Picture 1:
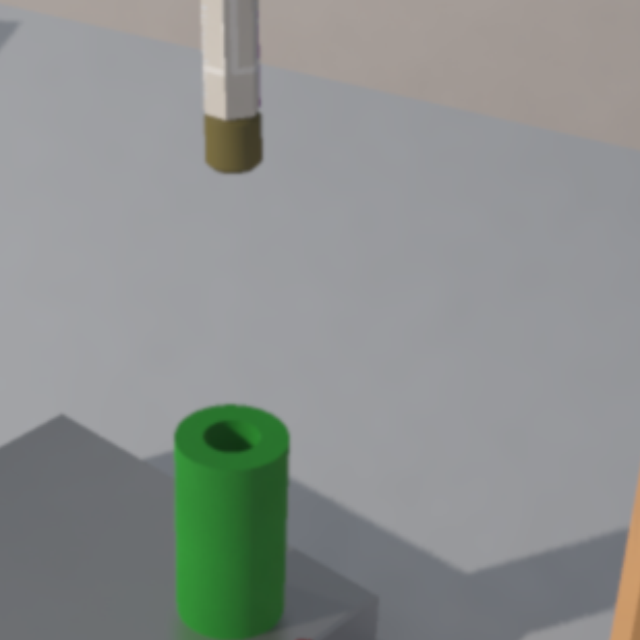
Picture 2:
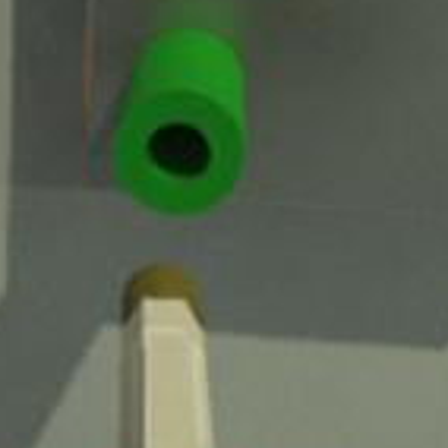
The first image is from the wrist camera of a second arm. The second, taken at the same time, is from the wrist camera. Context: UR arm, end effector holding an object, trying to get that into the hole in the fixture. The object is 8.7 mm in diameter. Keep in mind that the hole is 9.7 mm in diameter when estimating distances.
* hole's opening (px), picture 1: [231, 436]
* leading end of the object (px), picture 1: [234, 166]
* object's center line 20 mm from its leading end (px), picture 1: [230, 37]
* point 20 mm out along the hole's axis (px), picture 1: [232, 334]
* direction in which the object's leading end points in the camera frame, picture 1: [0.05, 0.88, 0.48]
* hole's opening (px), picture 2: [178, 153]
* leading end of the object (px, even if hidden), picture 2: [160, 294]
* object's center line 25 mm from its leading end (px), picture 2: [164, 408]
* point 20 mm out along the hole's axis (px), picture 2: [172, 201]
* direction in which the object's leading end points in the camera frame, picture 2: [-0.06, -0.40, 0.92]
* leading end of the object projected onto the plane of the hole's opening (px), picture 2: [178, 154]
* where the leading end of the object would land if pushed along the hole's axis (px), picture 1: [231, 436]
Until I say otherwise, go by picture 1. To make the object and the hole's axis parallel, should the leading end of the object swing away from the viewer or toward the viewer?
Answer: away
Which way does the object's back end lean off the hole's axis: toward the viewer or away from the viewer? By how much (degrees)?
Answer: away, 3.7 degrees
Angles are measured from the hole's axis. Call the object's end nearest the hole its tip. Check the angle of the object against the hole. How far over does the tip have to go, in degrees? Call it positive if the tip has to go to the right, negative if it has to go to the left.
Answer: -2.0°
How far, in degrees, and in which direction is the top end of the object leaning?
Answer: 2.0° to the left
